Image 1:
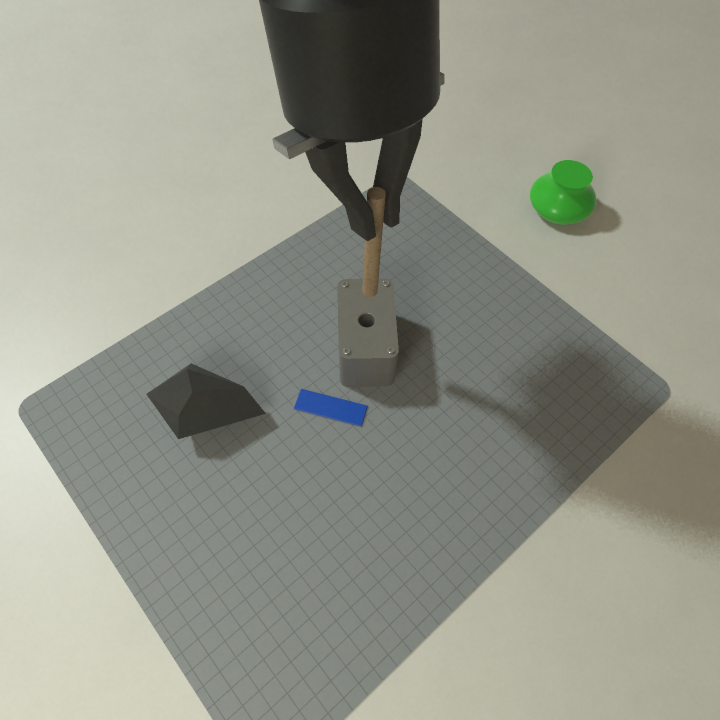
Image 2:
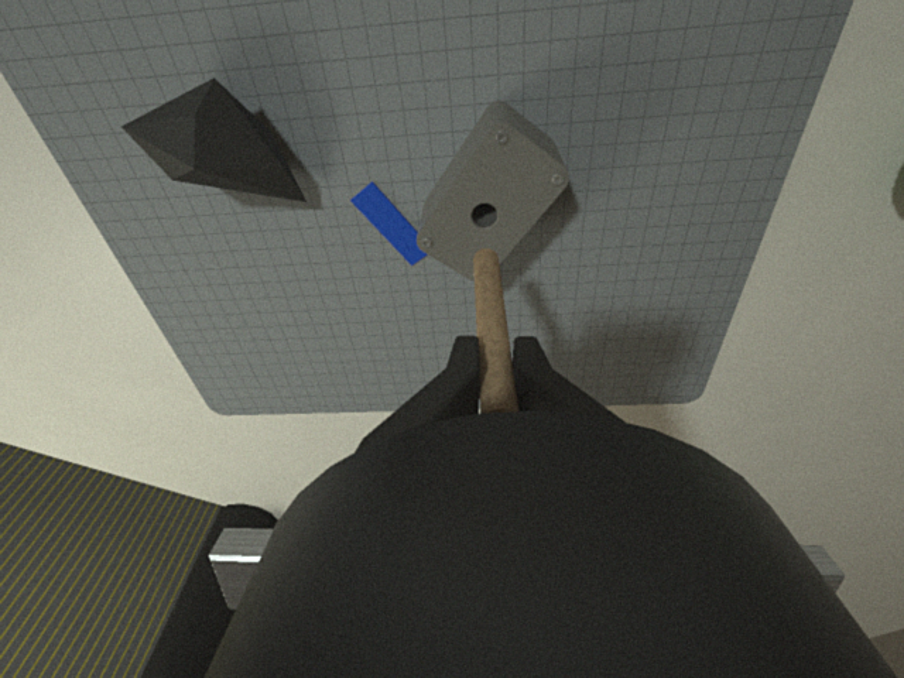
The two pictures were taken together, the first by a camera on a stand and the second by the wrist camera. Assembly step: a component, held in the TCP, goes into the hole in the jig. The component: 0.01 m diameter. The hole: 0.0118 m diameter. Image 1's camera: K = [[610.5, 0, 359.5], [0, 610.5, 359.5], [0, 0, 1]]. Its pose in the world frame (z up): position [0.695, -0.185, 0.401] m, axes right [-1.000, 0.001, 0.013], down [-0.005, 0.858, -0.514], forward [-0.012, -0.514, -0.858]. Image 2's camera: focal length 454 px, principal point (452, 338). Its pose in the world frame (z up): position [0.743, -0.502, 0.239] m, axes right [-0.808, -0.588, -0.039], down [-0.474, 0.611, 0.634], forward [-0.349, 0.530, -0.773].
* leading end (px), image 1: (370, 291)
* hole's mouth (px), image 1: (366, 319)
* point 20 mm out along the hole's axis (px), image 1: (367, 303)
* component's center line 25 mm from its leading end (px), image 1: (371, 266)
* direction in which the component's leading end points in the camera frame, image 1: [-0.03, 0.53, 0.85]
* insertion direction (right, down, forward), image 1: [-0.01, 0.51, 0.86]
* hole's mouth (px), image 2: (484, 216)
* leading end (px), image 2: (485, 259)
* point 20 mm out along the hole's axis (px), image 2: (485, 236)
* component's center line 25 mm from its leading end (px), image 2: (488, 293)
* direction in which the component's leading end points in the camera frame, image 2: [0.01, -0.63, 0.78]
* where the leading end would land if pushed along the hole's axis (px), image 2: (484, 220)
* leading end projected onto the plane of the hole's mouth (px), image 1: (368, 322)

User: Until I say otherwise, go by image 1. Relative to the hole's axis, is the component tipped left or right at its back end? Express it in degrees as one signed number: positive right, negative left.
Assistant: 1

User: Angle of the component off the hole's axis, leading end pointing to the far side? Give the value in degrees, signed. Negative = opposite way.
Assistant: -1

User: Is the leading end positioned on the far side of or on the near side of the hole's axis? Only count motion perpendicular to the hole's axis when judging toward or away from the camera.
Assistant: near side

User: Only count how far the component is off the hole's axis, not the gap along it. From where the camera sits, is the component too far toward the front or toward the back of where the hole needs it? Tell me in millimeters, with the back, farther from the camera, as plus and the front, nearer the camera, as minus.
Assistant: -1.7 mm

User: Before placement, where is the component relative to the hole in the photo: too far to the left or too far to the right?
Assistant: It's too far to the right.

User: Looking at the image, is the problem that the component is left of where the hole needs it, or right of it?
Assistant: It's right of it.
